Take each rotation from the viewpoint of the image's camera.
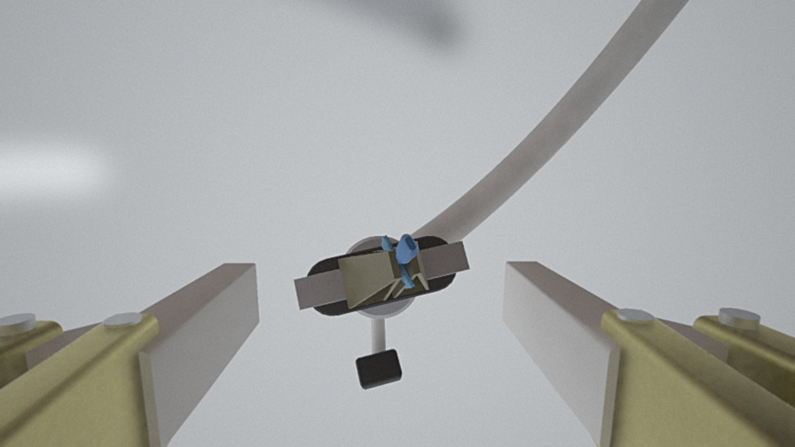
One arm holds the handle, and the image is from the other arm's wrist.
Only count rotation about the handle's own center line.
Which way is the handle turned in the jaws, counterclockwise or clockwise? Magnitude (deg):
16° counterclockwise
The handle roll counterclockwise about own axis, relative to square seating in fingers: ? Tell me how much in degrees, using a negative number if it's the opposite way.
+16
